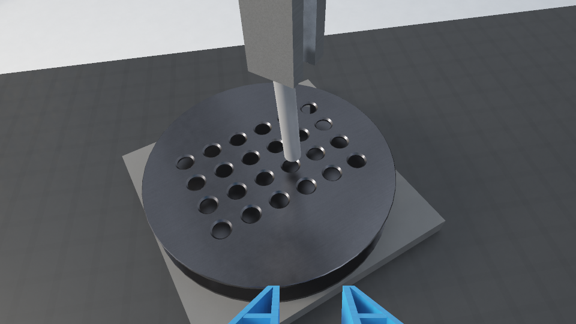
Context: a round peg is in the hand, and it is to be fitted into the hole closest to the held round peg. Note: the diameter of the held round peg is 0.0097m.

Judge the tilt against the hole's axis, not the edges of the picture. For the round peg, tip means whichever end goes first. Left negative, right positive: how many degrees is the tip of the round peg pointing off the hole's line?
3°
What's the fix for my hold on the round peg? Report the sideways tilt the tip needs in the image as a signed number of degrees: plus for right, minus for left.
-3°
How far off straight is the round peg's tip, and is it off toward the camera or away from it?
4°, away from the camera
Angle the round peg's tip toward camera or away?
toward
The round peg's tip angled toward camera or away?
away
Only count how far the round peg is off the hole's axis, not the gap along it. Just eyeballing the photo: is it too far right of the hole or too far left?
It's too far right.
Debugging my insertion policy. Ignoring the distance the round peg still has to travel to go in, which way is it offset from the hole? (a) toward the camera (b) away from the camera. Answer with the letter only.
a
